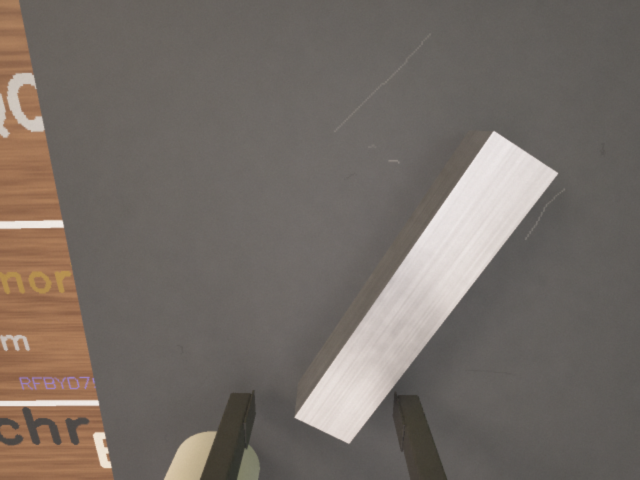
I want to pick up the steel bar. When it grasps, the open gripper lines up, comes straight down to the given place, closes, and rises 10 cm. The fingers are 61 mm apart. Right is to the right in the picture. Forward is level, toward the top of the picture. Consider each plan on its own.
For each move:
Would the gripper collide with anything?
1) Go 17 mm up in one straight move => No
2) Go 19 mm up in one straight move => No
